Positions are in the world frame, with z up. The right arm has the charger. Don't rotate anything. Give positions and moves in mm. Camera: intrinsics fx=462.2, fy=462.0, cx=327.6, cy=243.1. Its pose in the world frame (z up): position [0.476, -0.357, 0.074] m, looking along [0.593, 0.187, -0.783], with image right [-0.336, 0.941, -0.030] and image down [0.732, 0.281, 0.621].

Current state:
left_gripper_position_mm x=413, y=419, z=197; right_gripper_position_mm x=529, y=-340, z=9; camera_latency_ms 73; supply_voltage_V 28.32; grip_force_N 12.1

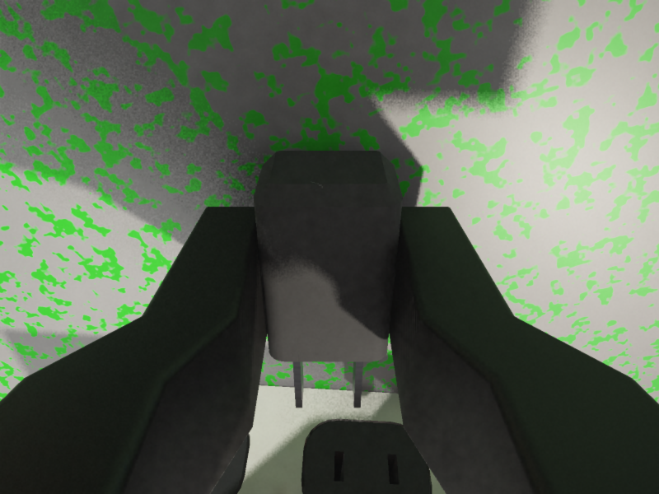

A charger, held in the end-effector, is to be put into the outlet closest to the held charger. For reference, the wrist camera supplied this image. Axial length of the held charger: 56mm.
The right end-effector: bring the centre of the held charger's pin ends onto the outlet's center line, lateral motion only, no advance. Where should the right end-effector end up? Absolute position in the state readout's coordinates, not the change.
x=526, y=-330, z=16
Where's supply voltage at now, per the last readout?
28.32 V
